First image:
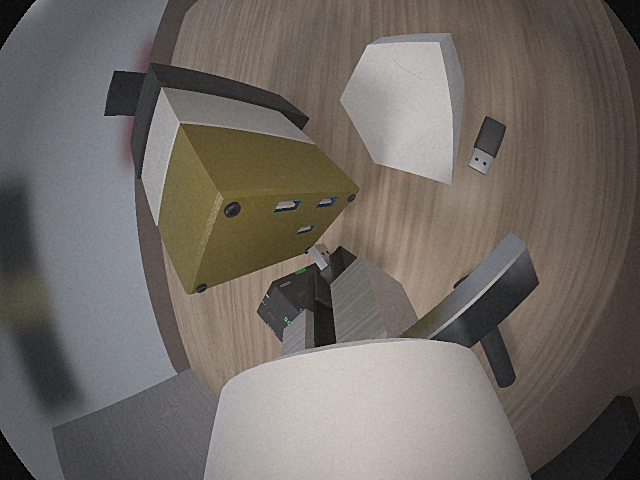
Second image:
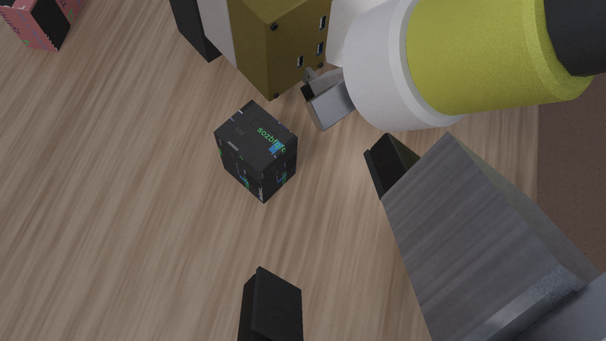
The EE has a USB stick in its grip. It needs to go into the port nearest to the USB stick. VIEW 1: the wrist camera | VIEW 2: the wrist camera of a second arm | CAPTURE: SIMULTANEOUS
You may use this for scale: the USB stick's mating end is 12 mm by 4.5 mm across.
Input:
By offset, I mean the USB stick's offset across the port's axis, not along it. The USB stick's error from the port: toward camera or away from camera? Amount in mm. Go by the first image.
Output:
Away from camera, 2.5 mm.

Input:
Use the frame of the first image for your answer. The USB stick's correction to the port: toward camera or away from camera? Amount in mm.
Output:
Toward camera, 2.5 mm.

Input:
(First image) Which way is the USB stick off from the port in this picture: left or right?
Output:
left

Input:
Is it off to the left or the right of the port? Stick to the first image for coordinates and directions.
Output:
left

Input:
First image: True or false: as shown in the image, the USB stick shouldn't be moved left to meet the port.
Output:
True
